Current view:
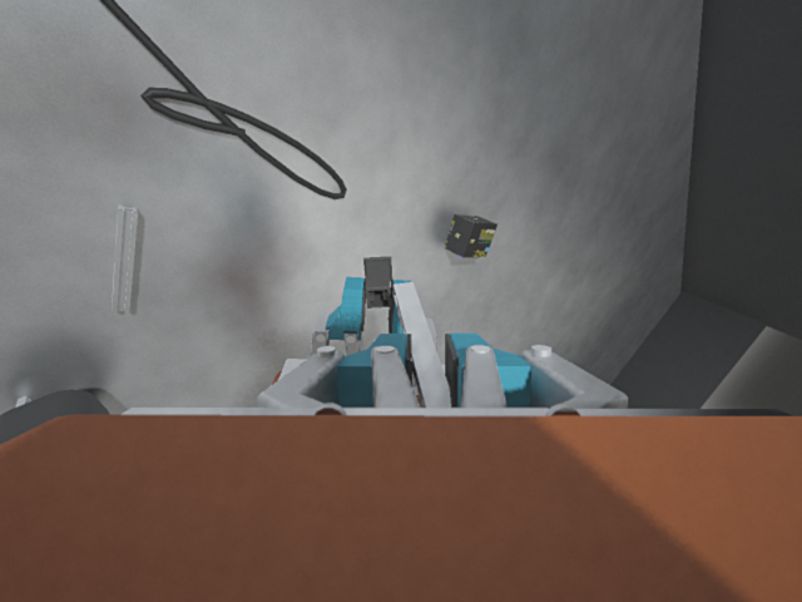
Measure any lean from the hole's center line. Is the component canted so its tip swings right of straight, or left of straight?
Left
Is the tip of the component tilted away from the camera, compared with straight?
No
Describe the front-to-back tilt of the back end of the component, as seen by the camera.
Leaning away from the camera
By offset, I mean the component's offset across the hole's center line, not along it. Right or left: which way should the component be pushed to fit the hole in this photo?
It should be pushed to the left.
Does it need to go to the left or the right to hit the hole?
left
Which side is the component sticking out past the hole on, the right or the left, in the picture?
right
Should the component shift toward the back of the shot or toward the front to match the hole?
Toward the back
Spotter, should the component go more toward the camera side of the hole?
No
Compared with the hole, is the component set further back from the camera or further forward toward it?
Further forward
